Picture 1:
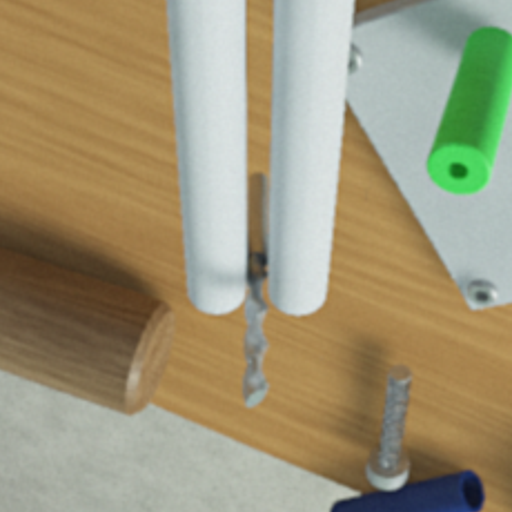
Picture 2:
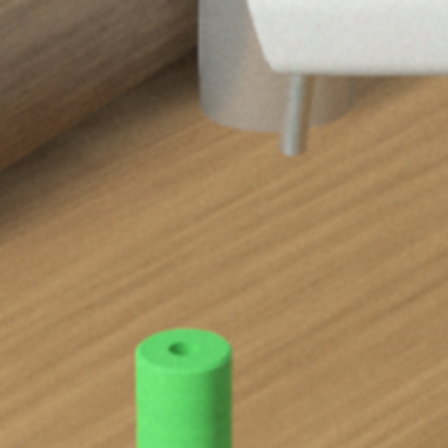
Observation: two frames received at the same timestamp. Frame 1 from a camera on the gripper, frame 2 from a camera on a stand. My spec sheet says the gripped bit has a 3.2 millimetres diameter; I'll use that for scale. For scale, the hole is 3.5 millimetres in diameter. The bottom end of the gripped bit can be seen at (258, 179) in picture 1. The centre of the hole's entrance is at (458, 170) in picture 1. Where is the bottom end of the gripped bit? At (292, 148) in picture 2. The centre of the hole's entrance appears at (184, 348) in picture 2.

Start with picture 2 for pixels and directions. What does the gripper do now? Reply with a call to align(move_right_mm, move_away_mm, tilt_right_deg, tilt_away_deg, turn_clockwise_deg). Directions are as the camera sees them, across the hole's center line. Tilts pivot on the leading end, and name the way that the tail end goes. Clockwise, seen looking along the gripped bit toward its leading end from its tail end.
align(-12.0, -27.0, -3, 21, 0)
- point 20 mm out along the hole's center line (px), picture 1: (432, 254)
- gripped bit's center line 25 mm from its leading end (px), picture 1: (257, 267)
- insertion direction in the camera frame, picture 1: [0.33, -0.66, 0.68]
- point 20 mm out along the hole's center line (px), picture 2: (182, 179)
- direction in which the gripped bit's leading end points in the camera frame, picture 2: [0.08, 0.57, 0.81]
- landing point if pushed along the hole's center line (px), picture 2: (291, 243)
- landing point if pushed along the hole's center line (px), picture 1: (281, 134)
